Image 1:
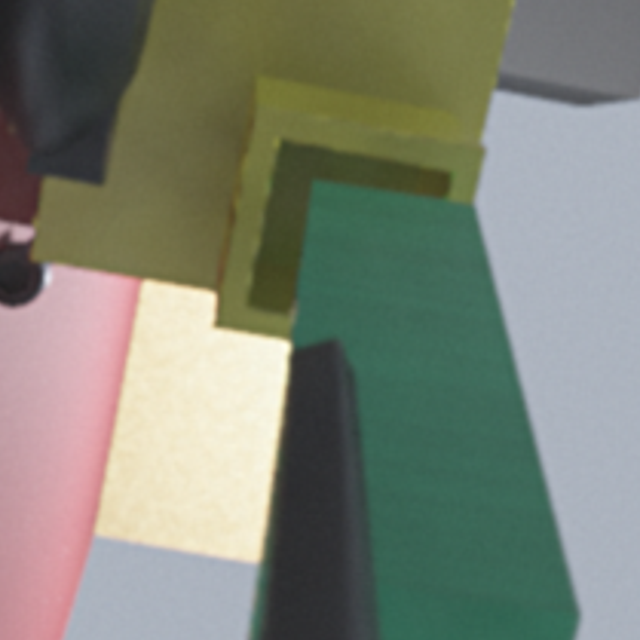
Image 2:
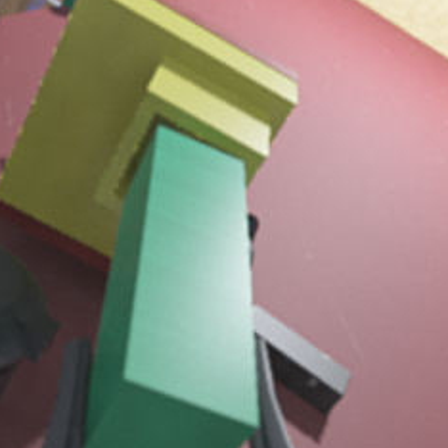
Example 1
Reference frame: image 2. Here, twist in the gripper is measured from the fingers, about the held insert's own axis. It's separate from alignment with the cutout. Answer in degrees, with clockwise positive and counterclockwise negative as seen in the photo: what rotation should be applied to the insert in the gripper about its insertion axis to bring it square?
-25°

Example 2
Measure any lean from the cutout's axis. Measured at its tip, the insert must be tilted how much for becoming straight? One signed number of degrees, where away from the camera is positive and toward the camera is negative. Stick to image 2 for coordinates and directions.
+5°

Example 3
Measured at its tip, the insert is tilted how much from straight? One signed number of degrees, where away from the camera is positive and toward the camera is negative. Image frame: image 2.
-5°

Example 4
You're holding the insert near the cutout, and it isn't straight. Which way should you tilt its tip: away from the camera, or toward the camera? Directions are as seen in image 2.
away

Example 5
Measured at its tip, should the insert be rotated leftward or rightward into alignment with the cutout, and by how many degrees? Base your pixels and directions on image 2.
Rightward, 6°

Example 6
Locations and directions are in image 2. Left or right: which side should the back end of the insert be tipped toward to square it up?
Left

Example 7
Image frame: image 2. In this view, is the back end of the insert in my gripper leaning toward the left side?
No

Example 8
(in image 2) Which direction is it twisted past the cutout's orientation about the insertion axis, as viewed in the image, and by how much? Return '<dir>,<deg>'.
counterclockwise,3

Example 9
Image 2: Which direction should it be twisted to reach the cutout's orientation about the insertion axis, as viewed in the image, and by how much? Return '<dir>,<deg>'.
clockwise,3

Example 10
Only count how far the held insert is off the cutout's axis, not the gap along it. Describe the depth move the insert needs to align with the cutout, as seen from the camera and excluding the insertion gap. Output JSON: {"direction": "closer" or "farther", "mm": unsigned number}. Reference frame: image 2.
{"direction": "farther", "mm": 4.0}

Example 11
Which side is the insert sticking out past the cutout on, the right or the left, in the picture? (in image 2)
right

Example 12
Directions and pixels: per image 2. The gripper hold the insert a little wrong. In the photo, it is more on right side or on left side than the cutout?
Right side
